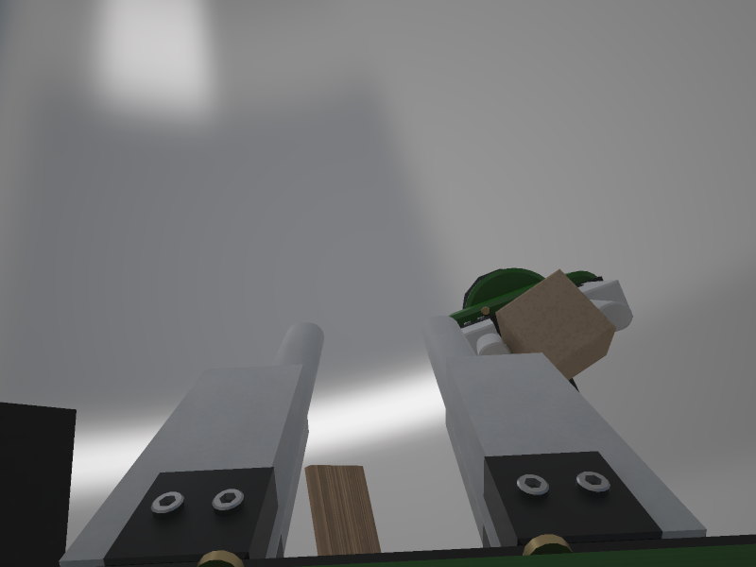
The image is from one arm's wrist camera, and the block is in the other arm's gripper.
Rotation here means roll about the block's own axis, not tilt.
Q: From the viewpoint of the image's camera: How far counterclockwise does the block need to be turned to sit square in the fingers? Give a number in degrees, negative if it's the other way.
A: -16
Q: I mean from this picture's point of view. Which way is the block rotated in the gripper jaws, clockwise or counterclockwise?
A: Counterclockwise
